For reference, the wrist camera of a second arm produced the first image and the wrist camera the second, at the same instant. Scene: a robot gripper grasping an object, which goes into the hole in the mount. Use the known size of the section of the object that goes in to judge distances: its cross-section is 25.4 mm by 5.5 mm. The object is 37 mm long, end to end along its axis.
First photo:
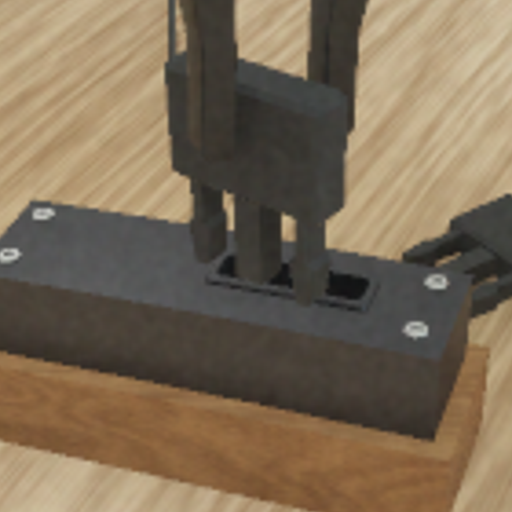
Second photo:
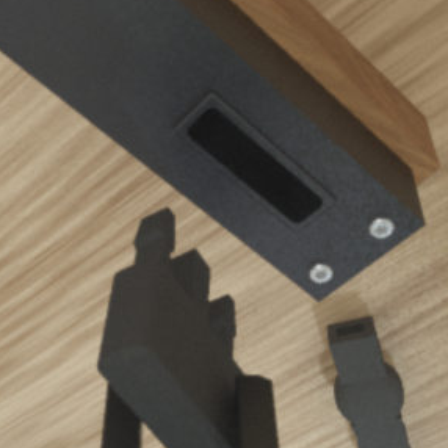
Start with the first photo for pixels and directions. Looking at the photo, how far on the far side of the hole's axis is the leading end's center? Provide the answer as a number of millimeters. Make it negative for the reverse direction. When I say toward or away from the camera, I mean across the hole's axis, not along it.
-14.8
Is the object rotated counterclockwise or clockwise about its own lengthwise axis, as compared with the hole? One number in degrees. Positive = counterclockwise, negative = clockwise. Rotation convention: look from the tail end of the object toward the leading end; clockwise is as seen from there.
-17.9
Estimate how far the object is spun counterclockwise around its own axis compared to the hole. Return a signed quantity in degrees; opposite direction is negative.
-17.9
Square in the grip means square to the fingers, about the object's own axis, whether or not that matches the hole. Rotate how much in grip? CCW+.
-30.7°
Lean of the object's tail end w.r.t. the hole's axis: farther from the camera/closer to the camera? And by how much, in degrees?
0.0 degrees
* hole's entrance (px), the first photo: [292, 276]
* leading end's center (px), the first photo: [259, 275]
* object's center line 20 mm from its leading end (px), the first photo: [255, 170]
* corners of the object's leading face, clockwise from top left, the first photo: [194, 260], [215, 244], [327, 291], [306, 308]
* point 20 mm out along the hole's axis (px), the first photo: [291, 180]
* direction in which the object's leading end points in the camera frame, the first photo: [-0.02, 0.67, 0.74]
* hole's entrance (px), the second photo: [256, 168]
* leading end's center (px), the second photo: [189, 262]
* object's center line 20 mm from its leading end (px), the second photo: [182, 343]
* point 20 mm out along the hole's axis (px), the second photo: [257, 238]
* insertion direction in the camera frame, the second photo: [0.07, -0.66, 0.75]
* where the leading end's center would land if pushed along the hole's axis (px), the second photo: [193, 223]
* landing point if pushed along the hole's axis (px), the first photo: [261, 329]
